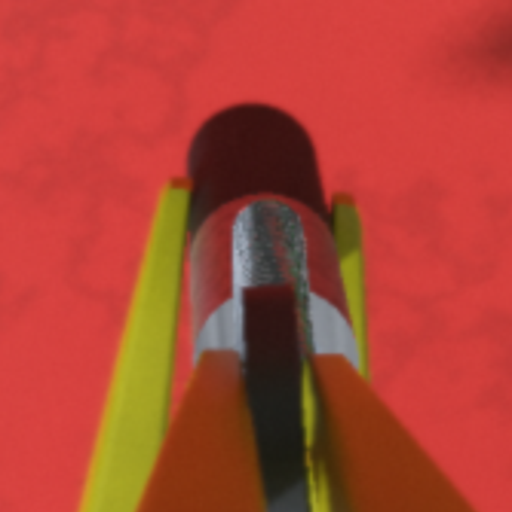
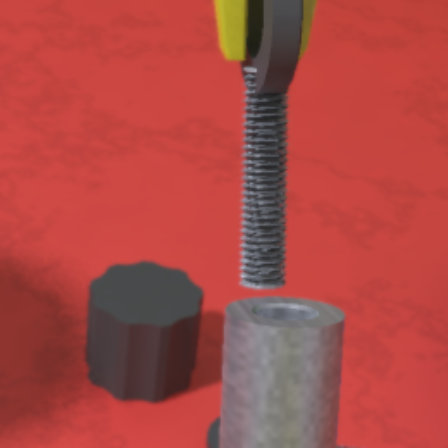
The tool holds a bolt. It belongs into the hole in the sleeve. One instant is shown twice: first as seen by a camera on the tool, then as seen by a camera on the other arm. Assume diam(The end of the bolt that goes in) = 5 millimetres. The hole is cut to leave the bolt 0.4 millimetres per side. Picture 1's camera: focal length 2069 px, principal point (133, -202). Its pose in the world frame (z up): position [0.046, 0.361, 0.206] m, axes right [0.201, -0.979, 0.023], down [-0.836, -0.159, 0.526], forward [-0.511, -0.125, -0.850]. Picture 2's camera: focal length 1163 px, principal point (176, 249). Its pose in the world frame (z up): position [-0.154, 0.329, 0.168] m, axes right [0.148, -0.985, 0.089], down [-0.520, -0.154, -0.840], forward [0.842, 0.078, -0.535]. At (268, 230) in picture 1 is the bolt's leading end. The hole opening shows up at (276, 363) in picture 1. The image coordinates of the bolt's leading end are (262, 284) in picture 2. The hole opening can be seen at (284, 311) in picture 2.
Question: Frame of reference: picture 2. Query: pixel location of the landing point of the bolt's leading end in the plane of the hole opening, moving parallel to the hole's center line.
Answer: (262, 286)
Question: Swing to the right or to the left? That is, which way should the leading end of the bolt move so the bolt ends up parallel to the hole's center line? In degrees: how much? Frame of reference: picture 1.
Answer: Left, 2 degrees
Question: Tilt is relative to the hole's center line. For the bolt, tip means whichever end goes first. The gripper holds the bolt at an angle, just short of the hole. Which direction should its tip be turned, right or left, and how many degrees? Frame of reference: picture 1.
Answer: Left, 2 degrees
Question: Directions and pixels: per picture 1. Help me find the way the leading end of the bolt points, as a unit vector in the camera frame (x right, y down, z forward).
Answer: [0.04, -0.20, 0.98]
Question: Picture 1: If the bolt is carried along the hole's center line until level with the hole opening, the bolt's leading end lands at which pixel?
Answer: (267, 229)
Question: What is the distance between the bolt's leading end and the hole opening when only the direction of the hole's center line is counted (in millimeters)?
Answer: 0.2 mm
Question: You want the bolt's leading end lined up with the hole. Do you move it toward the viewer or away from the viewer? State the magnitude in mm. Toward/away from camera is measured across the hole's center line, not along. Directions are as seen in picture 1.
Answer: Away, 10.1 mm
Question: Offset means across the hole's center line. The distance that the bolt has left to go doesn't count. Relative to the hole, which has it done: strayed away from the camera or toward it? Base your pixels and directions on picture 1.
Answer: toward
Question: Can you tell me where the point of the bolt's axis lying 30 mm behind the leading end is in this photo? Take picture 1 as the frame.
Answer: (280, 449)
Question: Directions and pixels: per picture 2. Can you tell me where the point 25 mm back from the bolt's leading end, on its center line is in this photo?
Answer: (267, 45)
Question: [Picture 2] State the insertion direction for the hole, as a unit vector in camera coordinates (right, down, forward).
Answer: [-0.03, 0.98, 0.21]
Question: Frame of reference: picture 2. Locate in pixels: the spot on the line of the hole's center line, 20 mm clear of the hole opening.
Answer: (295, 106)
